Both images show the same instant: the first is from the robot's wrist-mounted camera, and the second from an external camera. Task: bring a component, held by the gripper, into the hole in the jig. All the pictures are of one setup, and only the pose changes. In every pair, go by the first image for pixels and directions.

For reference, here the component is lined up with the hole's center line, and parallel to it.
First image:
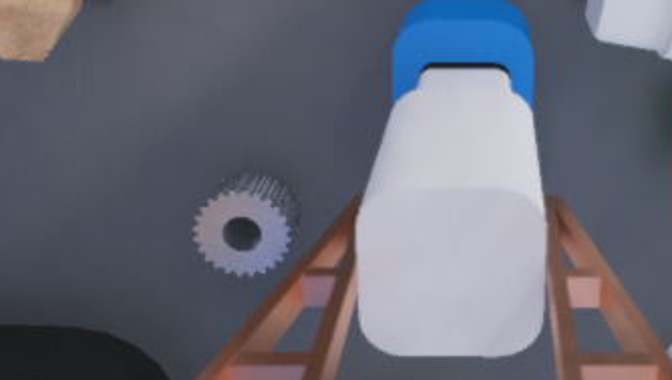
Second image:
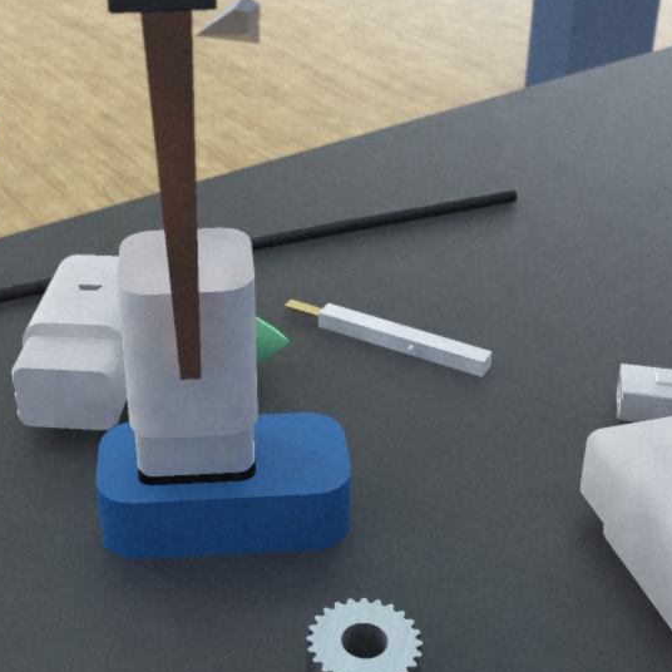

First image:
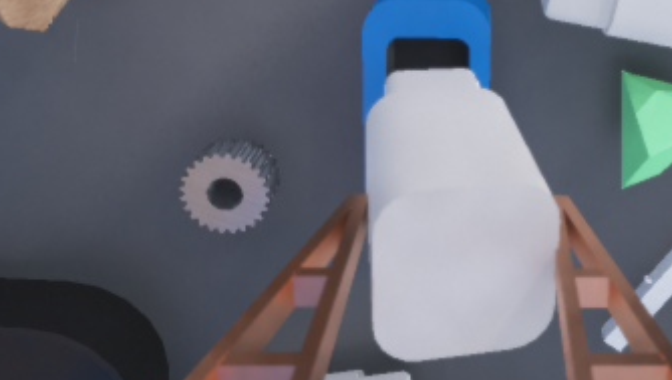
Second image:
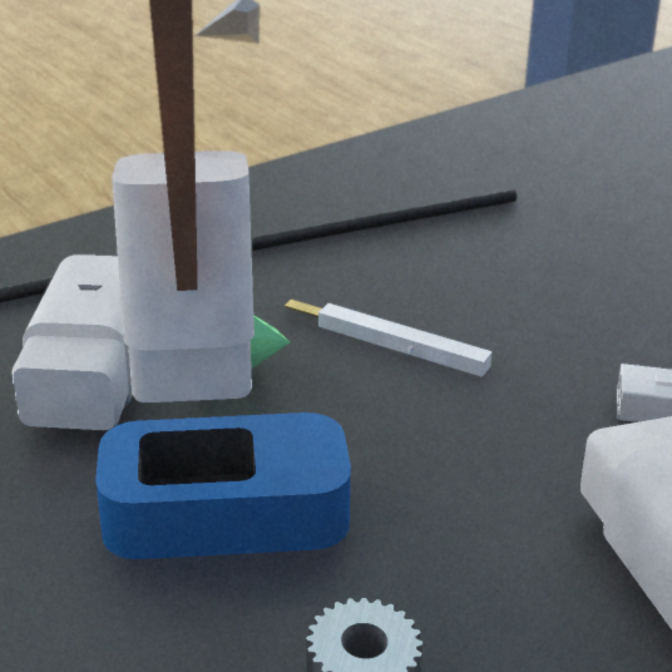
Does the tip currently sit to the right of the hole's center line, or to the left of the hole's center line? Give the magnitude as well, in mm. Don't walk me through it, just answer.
Right, 2 mm
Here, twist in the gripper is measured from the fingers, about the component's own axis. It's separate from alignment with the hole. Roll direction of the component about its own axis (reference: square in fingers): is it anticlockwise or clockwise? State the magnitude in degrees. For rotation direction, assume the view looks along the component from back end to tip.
Clockwise, 1 degree
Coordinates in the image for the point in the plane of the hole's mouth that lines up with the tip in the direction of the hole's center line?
(436, 91)
